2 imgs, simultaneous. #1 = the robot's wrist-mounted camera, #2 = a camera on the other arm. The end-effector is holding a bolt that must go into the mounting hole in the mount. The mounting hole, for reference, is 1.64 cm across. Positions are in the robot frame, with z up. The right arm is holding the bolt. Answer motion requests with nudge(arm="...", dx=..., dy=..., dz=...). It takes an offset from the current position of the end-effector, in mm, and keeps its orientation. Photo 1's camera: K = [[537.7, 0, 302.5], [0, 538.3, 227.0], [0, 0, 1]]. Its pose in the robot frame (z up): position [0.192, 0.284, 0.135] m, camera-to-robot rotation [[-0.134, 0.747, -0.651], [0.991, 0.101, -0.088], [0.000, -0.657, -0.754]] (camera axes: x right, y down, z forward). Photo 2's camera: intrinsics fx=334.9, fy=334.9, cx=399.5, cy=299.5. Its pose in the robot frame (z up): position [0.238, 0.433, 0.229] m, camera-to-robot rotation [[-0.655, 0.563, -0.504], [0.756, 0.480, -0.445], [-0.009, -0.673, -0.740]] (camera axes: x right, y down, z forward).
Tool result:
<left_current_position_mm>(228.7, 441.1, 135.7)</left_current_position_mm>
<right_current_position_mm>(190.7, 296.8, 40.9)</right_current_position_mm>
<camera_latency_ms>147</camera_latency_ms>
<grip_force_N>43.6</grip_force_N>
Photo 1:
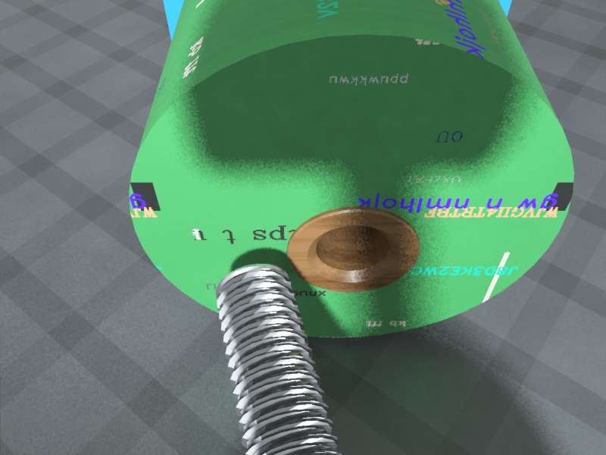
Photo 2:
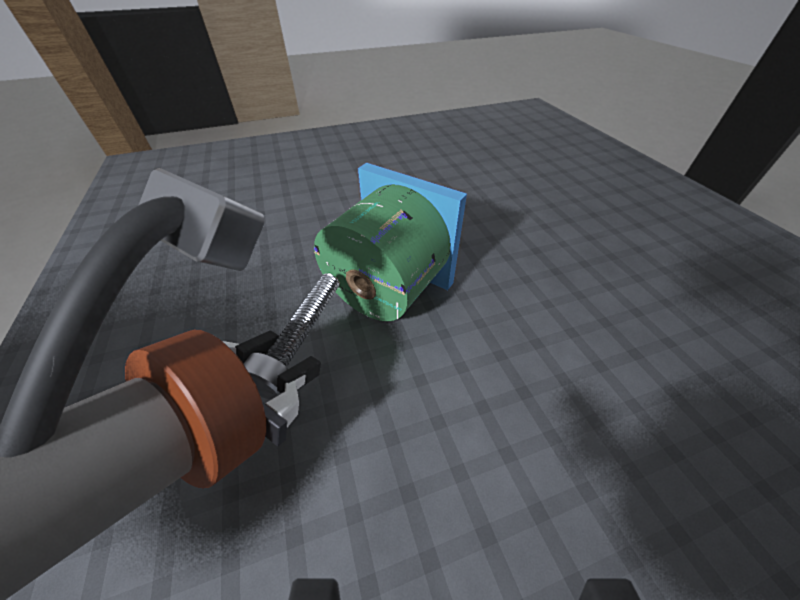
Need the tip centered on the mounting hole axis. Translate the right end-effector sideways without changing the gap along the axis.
nudge(arm="right", dx=-2.9, dy=21.4, dz=-2.2)
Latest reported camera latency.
147 ms
